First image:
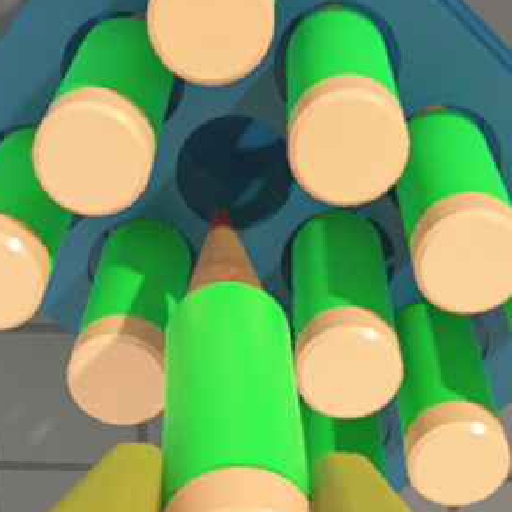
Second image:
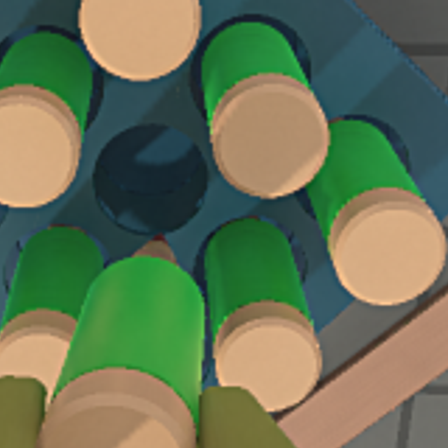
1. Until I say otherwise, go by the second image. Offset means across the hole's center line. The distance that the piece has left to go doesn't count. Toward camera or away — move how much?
2.3 mm toward the camera.
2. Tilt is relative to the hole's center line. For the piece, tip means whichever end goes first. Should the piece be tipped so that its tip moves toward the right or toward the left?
Its tip should move toward the left.
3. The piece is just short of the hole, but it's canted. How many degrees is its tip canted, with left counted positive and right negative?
-4°
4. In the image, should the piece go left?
Yes
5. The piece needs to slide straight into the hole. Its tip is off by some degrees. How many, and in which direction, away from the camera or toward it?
4 degrees, away from the camera.
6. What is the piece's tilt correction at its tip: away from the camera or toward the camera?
The tip needs 4° toward the camera.
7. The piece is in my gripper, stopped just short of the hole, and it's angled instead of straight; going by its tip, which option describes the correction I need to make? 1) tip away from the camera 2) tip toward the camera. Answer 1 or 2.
2
